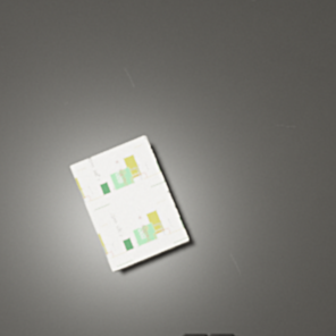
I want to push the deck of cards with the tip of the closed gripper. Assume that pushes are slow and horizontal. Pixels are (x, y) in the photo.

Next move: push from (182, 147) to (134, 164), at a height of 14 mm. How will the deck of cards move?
It slides, and turns counterclockwise by about 30° (seen from above).

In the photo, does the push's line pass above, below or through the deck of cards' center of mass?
Above it

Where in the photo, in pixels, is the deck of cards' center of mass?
(131, 204)

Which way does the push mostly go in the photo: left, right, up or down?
left
